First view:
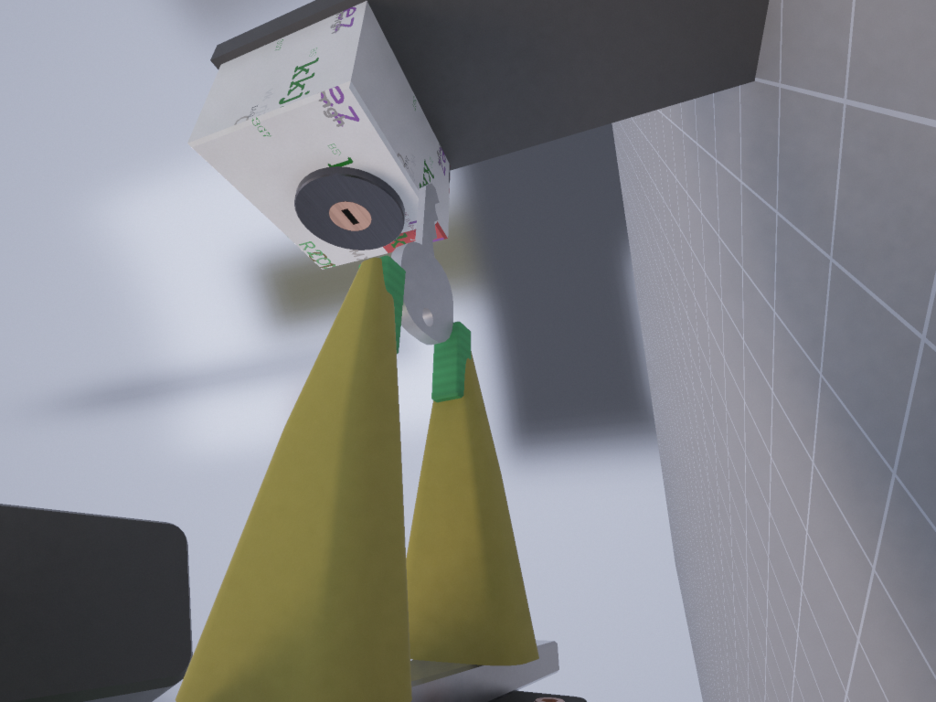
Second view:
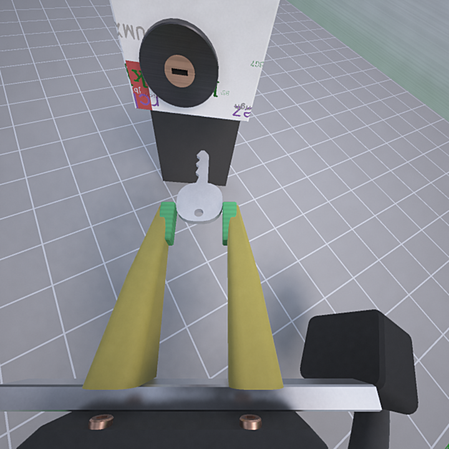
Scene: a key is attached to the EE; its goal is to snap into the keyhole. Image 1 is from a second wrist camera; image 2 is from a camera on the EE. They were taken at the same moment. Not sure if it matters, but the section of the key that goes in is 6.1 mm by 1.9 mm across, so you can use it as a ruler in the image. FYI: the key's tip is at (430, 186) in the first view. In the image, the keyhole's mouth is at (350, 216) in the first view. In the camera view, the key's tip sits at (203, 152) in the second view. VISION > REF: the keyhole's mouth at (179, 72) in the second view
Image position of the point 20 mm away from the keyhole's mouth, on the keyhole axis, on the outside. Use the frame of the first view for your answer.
(341, 271)
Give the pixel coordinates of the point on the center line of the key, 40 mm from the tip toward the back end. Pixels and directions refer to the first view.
(421, 330)
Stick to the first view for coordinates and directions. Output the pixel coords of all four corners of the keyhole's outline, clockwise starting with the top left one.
(340, 210), (347, 208), (359, 223), (353, 224)
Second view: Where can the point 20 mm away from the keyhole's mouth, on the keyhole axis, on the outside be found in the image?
(174, 102)
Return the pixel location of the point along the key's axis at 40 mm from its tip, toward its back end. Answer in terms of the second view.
(198, 219)
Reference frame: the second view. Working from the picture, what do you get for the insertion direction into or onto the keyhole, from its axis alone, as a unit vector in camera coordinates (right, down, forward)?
[0.00, -0.88, 0.47]
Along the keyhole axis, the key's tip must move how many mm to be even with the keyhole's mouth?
10 mm
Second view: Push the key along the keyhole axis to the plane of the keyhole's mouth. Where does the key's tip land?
(203, 137)
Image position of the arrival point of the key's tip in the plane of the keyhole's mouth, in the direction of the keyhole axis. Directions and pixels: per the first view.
(432, 156)
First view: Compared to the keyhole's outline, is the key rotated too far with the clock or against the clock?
against
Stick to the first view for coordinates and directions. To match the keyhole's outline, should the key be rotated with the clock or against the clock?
with
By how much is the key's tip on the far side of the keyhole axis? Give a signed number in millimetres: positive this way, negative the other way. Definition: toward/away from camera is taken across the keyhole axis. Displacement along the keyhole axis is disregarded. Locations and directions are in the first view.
-27
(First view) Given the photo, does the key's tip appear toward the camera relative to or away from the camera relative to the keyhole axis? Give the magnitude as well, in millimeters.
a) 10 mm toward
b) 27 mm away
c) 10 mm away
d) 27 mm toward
d
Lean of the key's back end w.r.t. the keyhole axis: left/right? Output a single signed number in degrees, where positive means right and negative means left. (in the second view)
0
